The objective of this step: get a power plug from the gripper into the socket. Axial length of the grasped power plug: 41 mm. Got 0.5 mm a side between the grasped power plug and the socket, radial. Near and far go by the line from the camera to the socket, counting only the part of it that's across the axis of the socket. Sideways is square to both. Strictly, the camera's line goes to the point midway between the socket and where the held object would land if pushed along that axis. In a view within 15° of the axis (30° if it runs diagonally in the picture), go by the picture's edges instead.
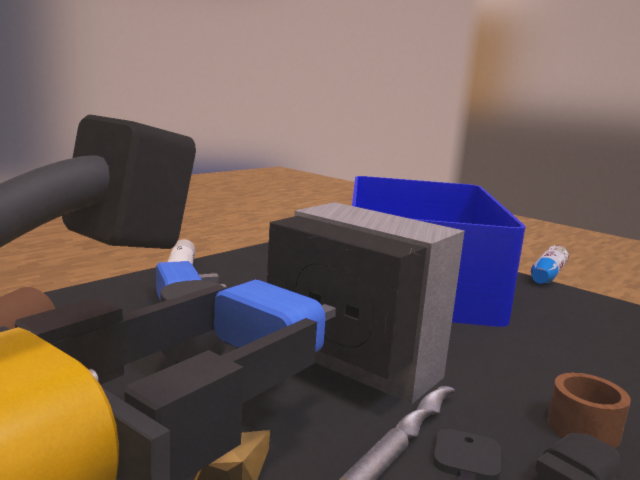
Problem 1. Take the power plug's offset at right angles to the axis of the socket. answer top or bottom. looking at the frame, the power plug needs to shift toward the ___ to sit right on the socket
bottom
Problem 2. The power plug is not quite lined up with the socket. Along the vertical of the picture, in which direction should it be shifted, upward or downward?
Downward
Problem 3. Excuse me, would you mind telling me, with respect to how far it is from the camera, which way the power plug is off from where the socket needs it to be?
Too far from the camera
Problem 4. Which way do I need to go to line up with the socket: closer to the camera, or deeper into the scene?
Closer to the camera.
